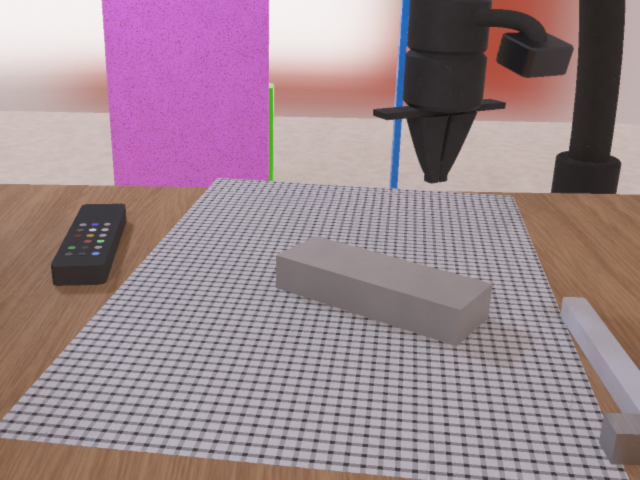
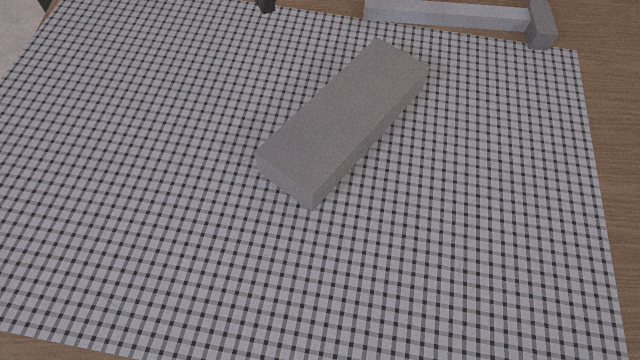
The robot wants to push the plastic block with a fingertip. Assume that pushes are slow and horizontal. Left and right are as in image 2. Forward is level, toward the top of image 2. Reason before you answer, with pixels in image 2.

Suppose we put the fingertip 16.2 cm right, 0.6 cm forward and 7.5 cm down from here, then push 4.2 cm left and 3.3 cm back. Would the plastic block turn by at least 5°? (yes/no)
Center of mass: (347, 117)
Path: (433, 69) to (394, 93)
Looking along the push, its line passes 0.3 cm left of the center of mass.
That leaves almost no lever to turn it.
Answer: no
